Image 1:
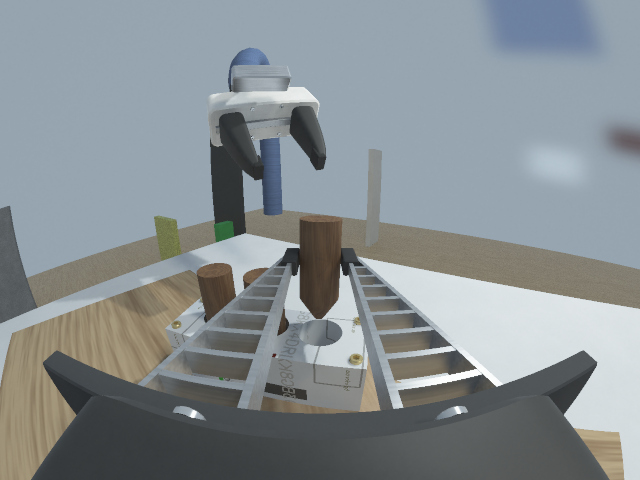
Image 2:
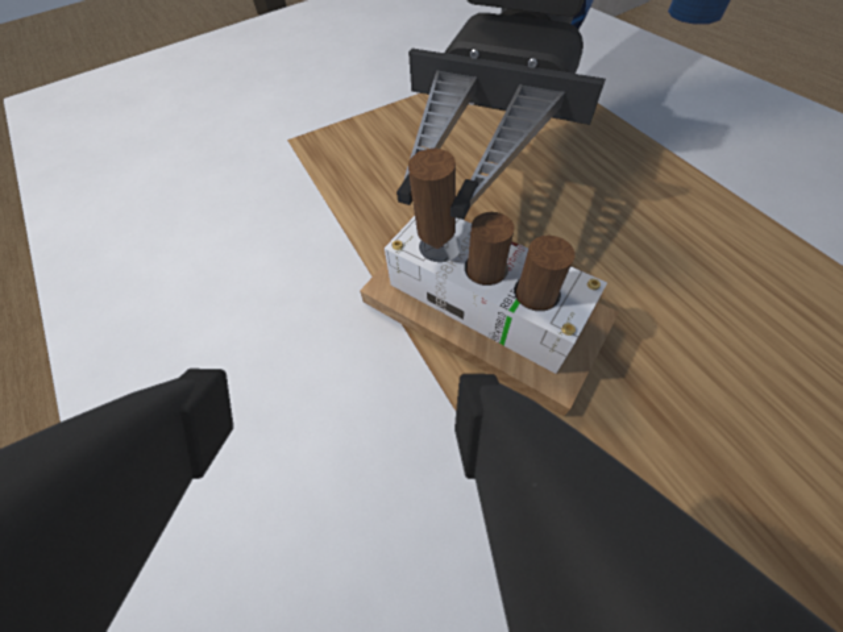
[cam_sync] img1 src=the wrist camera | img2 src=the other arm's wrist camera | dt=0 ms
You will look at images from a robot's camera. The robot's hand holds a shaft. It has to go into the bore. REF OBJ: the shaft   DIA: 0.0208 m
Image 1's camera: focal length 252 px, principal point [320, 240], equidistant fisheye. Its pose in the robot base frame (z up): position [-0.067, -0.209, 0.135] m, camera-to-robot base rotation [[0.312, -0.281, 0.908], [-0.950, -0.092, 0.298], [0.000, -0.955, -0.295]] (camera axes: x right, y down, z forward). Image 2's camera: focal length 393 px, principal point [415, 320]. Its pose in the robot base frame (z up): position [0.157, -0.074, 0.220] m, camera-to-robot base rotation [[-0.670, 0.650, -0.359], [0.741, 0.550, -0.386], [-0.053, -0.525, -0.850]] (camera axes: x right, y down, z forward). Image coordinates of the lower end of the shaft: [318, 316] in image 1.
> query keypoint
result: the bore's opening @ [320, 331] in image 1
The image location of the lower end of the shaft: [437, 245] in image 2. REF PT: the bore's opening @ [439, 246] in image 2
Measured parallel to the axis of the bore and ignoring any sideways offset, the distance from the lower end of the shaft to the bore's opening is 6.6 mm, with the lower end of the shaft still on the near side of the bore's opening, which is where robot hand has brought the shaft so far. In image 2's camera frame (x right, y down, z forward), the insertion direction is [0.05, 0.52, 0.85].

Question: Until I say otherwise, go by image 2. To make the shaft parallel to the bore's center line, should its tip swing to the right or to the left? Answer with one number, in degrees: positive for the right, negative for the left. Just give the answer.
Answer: -2.3
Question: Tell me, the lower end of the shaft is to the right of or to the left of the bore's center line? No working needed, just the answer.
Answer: Left
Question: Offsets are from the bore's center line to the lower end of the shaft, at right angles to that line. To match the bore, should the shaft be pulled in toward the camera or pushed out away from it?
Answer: Pushed out
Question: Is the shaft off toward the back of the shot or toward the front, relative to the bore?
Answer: Toward the front
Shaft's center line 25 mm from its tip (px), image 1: [319, 275]
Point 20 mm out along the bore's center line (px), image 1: [320, 301]
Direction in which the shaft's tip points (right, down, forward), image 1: [-0.02, 0.97, 0.24]
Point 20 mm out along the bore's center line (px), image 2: [439, 220]
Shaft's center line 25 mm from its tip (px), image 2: [435, 212]
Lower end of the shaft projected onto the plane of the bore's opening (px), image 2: [437, 253]
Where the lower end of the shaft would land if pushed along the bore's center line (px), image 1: [318, 326]
